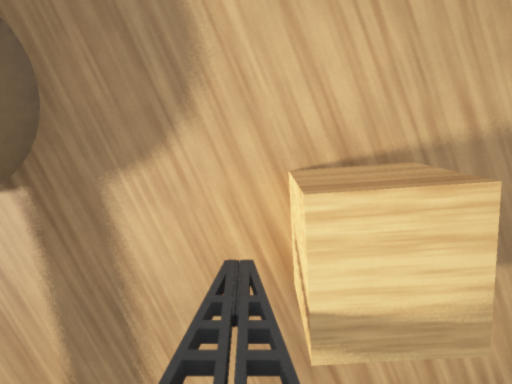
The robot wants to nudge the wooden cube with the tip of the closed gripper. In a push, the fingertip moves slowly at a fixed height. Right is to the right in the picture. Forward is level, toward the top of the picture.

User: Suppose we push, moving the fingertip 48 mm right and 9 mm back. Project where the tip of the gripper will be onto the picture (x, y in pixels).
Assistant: [352, 286]

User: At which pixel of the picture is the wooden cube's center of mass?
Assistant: [370, 246]

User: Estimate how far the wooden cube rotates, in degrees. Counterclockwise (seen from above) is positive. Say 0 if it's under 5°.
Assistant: 35

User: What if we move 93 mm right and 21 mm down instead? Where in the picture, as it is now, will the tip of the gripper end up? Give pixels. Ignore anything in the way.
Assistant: [437, 249]

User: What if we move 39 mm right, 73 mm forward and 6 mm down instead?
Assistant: [337, 85]

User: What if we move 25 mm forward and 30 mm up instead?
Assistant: [232, 231]

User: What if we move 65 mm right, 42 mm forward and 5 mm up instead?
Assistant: [410, 167]
